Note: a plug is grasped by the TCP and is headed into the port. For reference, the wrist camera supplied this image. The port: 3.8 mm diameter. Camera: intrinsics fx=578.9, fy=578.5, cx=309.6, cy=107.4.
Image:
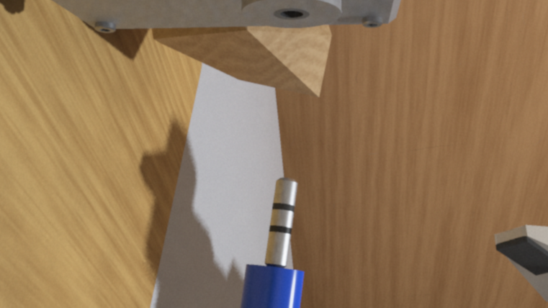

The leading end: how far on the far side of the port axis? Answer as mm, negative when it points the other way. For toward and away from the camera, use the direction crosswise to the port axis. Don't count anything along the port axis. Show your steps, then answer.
Leading end at (287, 179), port at (291, 14)
Gap along the axis ≈ 26.7 mm
Pushed straight in, it lands at (288, 19)
Its miss has a component of 5.6 px to the far side
Scale that way ≈ 1.82 px/mm
Offset = 5.6 / 1.82 = 3.1 mm
Answer: 3.1
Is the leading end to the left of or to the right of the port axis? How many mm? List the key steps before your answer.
Leading end at (287, 179), port at (291, 14)
Gap along the axis ≈ 26.7 mm
Pushed straight in, it lands at (288, 19)
Its miss has a component of 3.4 px left
Scale that way ≈ 6.03 px/mm
Offset = 3.4 / 6.03 = 0.6 mm
Answer: Left, 0.6 mm
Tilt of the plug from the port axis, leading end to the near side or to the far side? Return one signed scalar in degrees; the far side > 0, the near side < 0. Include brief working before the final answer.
If it were straight, the plug would be seen about 89° from end-on
It's seen about 79° from end-on
Its tail end leans 89 - 79 = 10° to the near side, so its leading end points to the far side
Answer: 10
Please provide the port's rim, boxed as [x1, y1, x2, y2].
[279, 10, 303, 17]
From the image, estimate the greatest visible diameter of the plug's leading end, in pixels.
15 px
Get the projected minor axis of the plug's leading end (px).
3 px
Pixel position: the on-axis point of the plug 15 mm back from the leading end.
(274, 274)
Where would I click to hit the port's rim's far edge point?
(291, 17)
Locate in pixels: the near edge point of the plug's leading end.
(287, 177)
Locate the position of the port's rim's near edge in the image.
(291, 10)
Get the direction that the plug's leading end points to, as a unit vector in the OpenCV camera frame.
[0.12, -0.94, 0.31]
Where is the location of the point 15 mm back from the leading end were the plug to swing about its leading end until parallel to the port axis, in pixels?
(286, 274)
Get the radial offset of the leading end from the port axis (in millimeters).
3.1 mm
